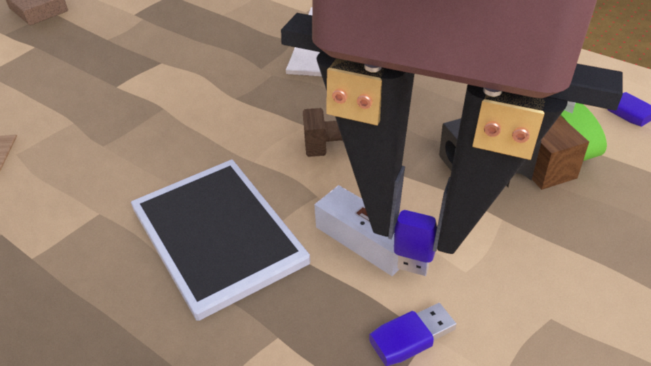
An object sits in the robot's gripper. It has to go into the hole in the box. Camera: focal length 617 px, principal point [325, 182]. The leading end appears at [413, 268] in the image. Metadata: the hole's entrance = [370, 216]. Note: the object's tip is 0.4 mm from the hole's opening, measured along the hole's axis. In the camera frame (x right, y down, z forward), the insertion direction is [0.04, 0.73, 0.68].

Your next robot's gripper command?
Swing the object's tail end 6.4 degrees away from the viewer, pivoting on its leading end. Turn it 21.6 degrees clockwise, as seen from its tail end. Shift the object 19.3 mm to the left and 28.4 mm away from the viewer. Then guide it straight in.
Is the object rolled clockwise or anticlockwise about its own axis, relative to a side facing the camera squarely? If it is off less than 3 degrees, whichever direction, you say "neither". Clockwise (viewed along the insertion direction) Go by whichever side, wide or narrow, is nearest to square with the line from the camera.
clockwise
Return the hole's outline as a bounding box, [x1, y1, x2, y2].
[355, 207, 384, 226]
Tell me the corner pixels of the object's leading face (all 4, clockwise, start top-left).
[400, 260], [428, 267], [426, 276], [397, 268]
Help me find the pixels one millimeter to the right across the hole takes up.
2.2
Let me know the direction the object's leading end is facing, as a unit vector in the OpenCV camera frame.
[0.07, 0.65, 0.76]
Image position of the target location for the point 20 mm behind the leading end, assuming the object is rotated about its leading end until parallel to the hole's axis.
[415, 235]
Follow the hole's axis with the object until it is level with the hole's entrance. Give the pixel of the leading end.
[413, 268]
